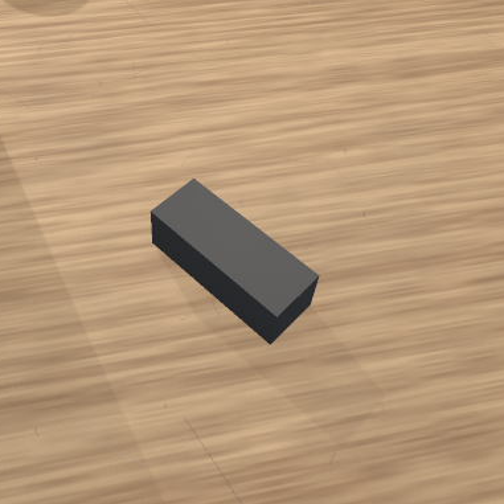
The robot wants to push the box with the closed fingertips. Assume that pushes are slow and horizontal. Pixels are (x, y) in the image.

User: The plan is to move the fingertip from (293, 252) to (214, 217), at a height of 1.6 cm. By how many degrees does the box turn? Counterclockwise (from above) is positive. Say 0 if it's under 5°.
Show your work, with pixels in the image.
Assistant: In the image, it goes mostly left.
The center of mass is at (230, 258).
The push's line passes above the center of mass.
Pushing left, above the center of mass, turns it counterclockwise.
Answer: 9
